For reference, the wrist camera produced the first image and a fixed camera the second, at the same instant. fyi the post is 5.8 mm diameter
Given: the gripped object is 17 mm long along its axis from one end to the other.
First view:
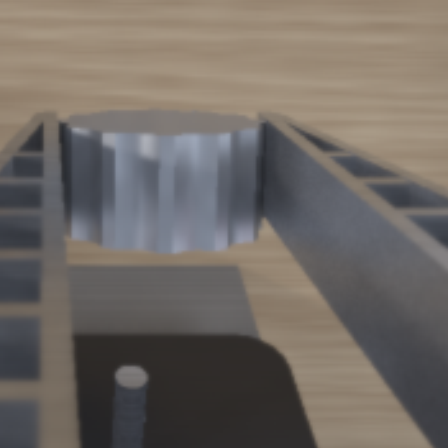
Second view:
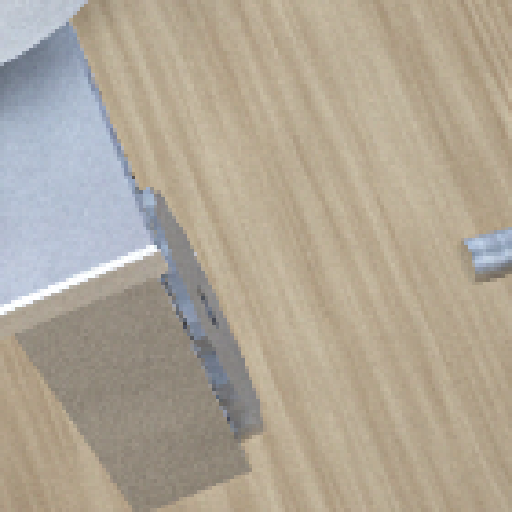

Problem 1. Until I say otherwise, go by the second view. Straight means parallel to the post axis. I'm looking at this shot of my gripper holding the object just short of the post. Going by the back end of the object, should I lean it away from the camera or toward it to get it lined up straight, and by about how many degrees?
Toward the camera, 18°
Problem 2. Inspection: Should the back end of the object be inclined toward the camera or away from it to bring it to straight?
The back end should be inclined 18° toward the camera.
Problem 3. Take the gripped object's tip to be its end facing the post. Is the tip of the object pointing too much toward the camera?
Yes
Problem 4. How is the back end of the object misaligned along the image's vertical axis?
Tilted down
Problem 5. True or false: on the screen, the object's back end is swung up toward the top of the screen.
False
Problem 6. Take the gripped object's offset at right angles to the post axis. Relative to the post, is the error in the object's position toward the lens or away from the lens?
Away from the lens
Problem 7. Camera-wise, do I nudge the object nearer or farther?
nearer
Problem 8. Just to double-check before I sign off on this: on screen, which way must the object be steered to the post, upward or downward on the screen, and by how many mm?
Downward, 2.5 mm
